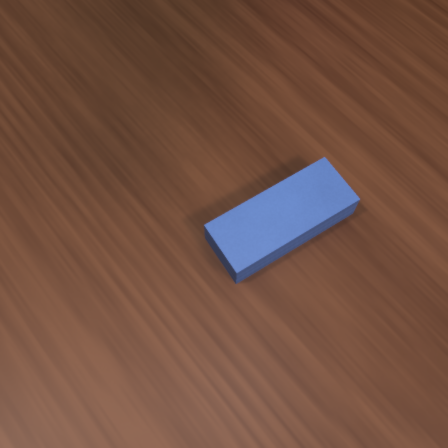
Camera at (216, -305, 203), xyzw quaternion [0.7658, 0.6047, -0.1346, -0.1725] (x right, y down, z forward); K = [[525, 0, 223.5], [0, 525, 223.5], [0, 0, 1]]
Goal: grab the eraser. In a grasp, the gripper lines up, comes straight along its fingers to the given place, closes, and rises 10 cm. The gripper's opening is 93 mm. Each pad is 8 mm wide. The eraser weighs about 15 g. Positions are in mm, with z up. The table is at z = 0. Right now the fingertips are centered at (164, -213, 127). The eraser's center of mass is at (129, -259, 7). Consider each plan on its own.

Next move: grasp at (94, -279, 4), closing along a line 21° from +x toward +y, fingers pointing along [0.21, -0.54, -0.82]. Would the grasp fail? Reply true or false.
true

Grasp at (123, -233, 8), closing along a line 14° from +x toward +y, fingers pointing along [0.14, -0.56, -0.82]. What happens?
It's held firmly, and lifts cleanly.
